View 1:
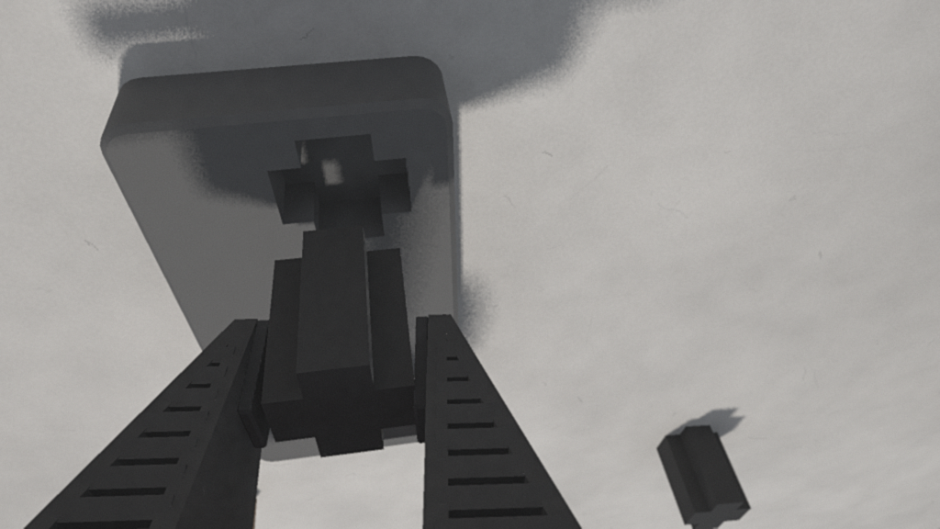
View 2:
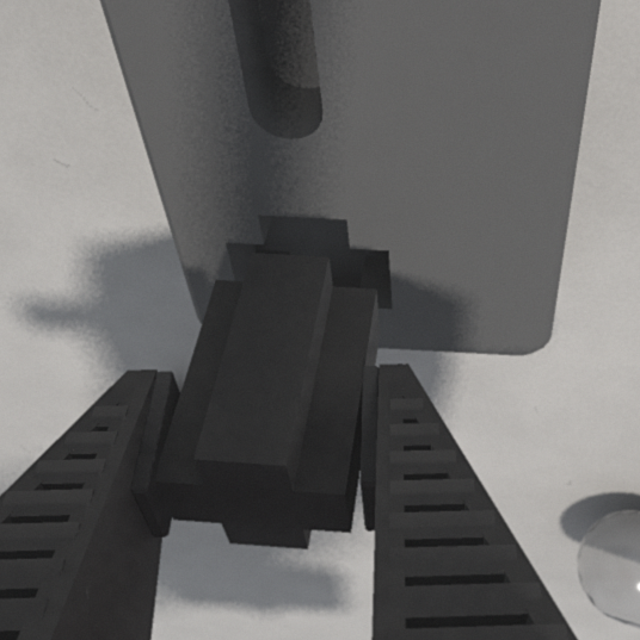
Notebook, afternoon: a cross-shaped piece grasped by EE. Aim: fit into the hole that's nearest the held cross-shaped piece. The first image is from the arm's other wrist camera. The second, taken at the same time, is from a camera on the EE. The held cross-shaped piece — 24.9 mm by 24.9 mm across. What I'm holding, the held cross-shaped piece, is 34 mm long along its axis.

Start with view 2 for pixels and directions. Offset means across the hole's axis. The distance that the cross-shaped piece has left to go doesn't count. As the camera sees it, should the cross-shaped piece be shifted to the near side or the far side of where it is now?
the far side
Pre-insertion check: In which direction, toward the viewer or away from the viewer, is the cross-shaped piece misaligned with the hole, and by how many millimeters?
Toward the viewer, 9.0 mm
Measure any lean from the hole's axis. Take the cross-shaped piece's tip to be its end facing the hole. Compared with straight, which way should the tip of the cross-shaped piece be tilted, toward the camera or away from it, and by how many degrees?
Away from the camera, 3.3°
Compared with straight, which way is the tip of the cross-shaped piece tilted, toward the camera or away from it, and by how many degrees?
Toward the camera, 3.3°
